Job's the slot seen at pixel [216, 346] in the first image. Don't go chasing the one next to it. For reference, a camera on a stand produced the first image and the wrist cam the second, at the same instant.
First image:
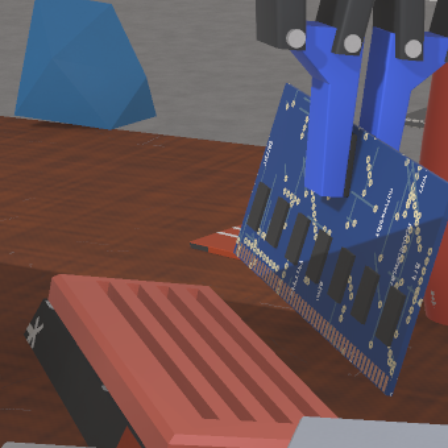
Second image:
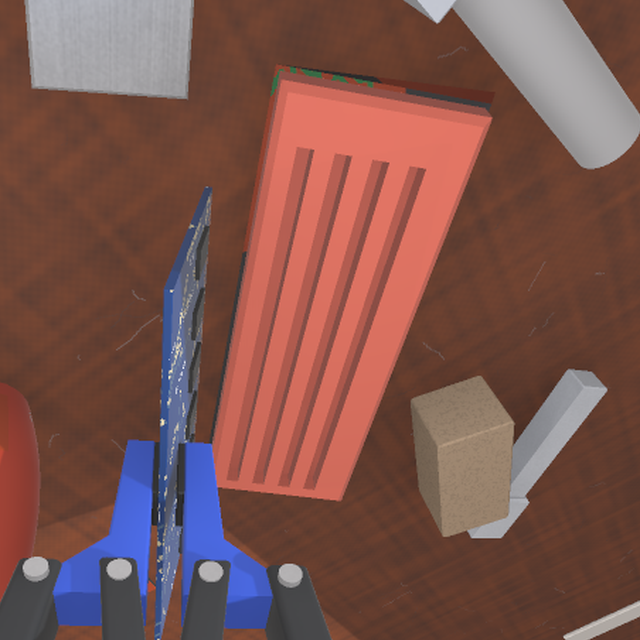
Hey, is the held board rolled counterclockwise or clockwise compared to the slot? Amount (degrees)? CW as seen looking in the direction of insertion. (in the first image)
Counterclockwise, 4°

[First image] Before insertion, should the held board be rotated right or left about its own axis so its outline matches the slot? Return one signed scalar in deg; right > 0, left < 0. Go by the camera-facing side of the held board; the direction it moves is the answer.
-4

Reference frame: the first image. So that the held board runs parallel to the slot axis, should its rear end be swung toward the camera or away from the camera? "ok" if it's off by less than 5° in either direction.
ok

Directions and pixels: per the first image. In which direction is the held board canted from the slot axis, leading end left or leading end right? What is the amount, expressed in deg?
Left, 7°

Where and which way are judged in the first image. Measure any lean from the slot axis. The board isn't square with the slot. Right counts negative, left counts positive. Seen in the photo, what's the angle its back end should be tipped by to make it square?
7°

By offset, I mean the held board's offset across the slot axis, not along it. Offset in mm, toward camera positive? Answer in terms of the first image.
-16.9 mm
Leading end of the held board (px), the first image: (304, 317)
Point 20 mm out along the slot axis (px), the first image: (230, 266)
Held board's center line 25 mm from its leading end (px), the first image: (333, 224)
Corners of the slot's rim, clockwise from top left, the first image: (156, 285), (169, 287), (292, 422), (275, 421)
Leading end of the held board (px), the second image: (195, 379)
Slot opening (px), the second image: (292, 351)
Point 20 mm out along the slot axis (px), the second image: (297, 397)
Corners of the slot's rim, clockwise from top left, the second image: (334, 156), (351, 159), (264, 483), (252, 481)
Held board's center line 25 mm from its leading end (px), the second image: (180, 435)
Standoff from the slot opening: 6.5 mm
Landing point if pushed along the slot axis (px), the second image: (196, 365)
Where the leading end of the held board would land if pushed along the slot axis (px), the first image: (299, 342)

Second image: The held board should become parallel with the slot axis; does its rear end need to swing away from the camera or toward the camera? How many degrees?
Away, 4°

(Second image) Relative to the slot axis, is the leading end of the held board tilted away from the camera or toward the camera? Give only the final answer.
Away
